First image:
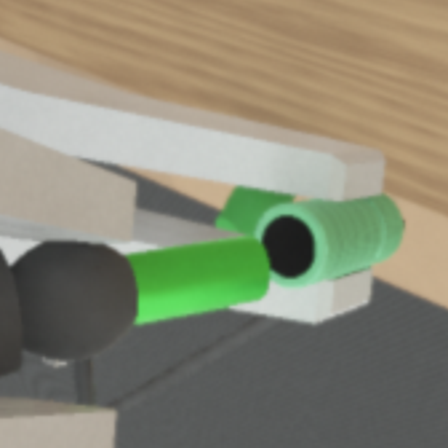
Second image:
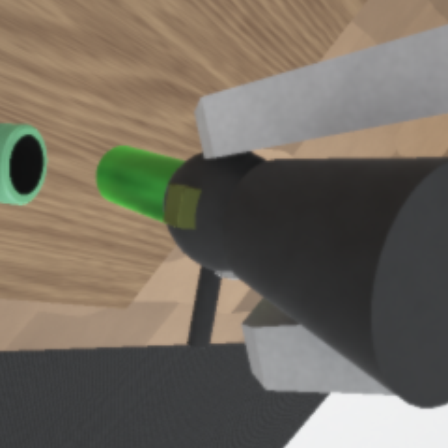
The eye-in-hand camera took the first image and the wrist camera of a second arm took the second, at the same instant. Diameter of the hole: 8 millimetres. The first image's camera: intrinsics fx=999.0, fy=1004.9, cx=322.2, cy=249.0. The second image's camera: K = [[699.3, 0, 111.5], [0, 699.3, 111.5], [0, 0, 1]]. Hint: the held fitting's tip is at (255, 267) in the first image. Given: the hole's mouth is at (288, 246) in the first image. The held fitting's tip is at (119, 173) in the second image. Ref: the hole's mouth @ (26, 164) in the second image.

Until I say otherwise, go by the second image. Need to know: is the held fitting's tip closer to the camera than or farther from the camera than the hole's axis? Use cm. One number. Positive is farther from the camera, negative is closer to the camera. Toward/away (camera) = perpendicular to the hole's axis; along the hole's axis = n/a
0.31
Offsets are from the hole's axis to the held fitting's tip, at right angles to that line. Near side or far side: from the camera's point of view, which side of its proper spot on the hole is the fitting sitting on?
Far side
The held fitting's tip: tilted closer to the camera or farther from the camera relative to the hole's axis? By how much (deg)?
Farther, 30.6 degrees
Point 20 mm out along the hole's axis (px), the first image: (190, 271)
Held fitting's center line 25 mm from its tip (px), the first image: (28, 305)
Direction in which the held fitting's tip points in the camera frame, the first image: [0.86, -0.14, 0.48]
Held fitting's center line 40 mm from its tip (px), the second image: (390, 261)
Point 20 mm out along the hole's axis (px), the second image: (168, 176)
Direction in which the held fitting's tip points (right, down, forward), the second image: [-0.52, -0.10, 0.85]
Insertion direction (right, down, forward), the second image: [-0.89, -0.03, 0.46]
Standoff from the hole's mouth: 1.21 cm
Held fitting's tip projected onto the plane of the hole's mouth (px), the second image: (39, 167)
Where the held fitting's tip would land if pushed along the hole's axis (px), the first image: (309, 253)
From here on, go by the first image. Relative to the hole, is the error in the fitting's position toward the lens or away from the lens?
Toward the lens
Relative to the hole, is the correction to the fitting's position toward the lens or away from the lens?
Away from the lens
